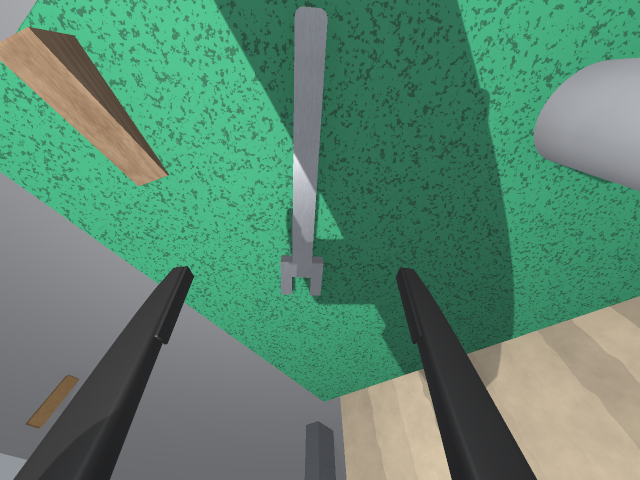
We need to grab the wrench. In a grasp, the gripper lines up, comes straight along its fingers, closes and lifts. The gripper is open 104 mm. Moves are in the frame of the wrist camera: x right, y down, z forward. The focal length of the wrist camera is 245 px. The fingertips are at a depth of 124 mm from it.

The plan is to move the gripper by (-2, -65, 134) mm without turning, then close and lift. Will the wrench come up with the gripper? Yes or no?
Yes

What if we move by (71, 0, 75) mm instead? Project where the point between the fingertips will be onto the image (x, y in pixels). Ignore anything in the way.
(392, 259)

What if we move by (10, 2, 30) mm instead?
(316, 268)

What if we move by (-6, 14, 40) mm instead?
(292, 284)

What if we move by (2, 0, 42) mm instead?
(305, 263)

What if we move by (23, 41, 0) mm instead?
(341, 352)

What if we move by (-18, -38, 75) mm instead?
(281, 212)

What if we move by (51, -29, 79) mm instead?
(366, 224)

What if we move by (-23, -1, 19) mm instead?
(259, 265)
